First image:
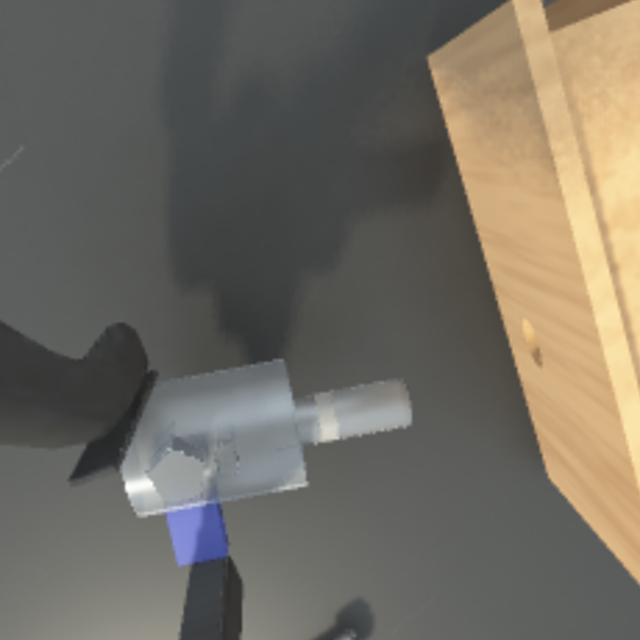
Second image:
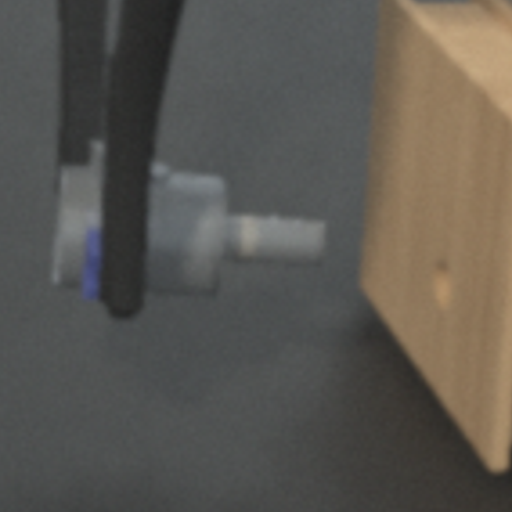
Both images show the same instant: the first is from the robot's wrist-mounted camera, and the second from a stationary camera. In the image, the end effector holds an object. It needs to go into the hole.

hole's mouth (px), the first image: (532, 342)
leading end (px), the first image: (406, 401)
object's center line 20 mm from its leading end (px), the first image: (239, 432)
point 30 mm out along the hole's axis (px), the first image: (300, 423)
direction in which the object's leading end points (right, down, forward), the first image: [0.98, -0.18, -0.03]
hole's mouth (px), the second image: (442, 285)
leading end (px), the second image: (321, 244)
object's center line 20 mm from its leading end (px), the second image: (166, 233)
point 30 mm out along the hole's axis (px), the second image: (220, 297)
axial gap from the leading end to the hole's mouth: 16.9 mm
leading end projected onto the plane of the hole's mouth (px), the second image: (446, 237)
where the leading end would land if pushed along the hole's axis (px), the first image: (546, 352)
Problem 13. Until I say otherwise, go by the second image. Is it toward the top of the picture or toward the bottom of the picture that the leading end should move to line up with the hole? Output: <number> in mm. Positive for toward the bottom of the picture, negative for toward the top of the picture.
6.2
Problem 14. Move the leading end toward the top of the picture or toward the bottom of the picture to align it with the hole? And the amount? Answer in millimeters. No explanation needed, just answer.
6.2 mm down
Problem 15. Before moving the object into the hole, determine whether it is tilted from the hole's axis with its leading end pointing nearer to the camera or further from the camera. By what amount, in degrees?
8° nearer
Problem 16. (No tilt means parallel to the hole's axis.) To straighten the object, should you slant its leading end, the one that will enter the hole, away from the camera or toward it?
away
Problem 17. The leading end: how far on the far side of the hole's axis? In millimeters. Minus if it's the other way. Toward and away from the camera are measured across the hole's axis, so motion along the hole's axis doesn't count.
-2.6
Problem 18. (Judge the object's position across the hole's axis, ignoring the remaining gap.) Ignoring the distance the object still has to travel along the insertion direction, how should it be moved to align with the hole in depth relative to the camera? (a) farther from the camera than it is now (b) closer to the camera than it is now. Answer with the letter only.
a
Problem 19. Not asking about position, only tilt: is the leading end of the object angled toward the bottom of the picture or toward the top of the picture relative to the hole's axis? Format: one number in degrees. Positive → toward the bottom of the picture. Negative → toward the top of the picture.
7
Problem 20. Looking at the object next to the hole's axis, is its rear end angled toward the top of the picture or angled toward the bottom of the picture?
up
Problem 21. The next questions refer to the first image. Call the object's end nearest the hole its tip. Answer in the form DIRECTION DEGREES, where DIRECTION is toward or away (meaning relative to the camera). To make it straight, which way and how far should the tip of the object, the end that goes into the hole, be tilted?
toward 6
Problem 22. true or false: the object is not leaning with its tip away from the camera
false
